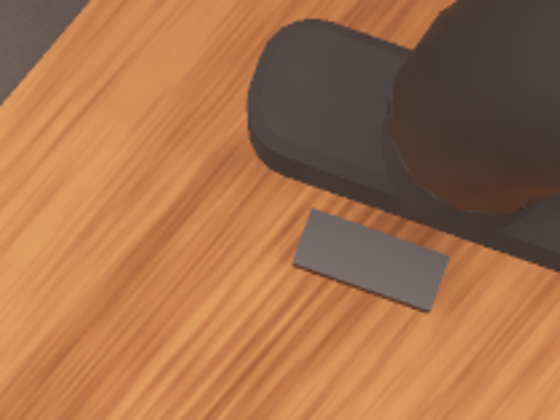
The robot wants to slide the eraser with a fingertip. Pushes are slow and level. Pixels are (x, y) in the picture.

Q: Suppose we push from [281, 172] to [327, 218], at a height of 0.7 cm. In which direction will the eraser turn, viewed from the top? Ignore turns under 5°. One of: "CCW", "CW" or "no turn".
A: no turn
